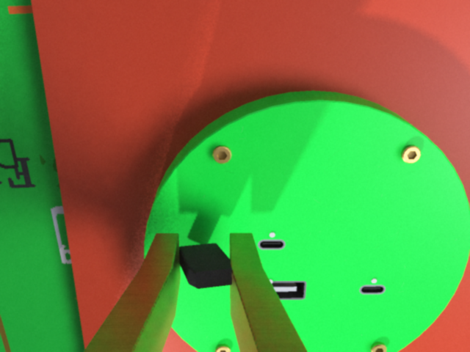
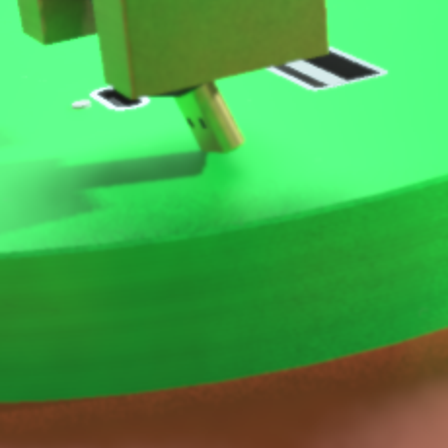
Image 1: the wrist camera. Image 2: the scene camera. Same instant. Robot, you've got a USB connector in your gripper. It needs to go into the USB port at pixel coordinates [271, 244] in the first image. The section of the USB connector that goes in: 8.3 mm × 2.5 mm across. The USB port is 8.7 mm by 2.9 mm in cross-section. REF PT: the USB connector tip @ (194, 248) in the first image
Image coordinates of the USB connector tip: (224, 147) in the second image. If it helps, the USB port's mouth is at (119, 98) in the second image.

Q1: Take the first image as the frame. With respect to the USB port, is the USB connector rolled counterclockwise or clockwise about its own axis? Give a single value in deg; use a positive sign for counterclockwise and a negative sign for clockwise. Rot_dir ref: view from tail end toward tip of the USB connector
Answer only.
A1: 0.0

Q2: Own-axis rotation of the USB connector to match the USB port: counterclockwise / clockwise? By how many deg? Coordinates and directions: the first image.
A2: 0.0°

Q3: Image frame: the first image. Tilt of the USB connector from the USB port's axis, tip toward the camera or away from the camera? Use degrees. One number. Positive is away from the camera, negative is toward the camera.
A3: 16.8

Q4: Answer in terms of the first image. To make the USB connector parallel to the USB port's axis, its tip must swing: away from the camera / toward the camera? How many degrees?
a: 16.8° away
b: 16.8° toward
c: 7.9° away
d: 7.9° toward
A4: b
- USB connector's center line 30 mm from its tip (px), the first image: (210, 272)
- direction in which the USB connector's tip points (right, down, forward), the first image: [-0.24, -0.10, 0.97]
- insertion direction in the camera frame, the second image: [0.14, 0.91, 0.40]
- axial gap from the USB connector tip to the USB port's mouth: 1 mm

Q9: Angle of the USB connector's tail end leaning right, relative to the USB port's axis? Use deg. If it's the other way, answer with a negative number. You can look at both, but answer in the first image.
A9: 13.2

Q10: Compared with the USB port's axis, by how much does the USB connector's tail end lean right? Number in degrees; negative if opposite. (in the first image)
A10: 13.2

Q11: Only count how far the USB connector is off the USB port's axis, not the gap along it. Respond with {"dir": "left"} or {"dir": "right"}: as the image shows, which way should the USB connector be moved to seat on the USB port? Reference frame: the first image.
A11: {"dir": "right"}

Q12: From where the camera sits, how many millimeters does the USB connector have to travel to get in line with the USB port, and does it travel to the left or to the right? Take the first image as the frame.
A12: 28 mm, to the right
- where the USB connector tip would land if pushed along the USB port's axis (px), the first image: (194, 246)
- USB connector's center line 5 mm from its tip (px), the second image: (199, 100)
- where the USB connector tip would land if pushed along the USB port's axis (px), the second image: (225, 159)
